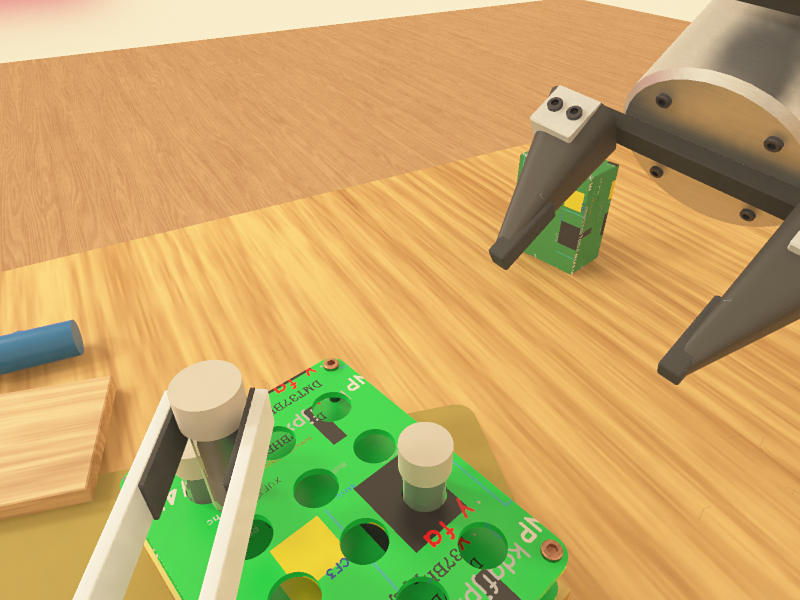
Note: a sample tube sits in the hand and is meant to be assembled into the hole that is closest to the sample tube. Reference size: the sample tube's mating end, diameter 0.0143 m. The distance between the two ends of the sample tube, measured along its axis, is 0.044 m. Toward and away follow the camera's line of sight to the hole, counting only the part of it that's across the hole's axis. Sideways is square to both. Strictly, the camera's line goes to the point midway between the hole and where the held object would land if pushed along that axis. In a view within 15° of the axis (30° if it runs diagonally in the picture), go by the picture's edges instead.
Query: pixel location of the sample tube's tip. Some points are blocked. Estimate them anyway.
(238, 493)

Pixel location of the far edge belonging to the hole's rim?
(242, 516)

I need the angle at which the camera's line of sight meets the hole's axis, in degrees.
33 deg

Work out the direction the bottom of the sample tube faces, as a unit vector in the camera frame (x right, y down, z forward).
[0.00, 0.80, 0.60]

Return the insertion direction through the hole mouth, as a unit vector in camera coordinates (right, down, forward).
[0.00, 0.80, 0.60]

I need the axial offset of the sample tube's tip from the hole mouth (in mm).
23.0 mm

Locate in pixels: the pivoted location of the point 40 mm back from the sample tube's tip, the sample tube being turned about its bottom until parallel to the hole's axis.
(208, 395)

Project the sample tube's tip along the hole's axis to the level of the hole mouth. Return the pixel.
(251, 537)

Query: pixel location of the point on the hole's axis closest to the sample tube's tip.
(234, 492)

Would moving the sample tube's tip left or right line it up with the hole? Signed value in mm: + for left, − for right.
0.9
